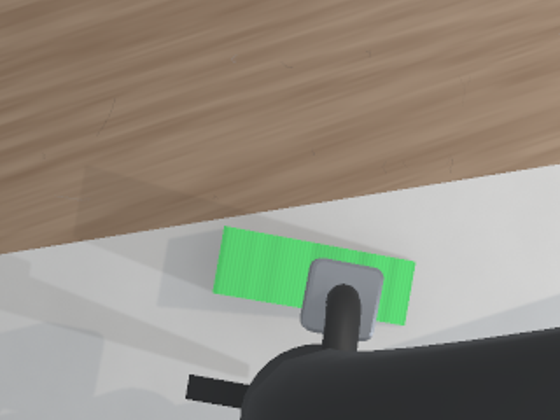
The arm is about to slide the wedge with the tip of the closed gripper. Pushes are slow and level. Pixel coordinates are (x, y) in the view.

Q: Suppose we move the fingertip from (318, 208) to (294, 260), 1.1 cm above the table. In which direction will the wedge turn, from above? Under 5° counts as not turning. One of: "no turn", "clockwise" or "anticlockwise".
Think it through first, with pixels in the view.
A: In the view, it goes mostly down.
The center of mass is at (288, 272).
The push's line passes through the center of mass.
Pushing down, through the center of mass, slides it with almost no turn.
Answer: no turn
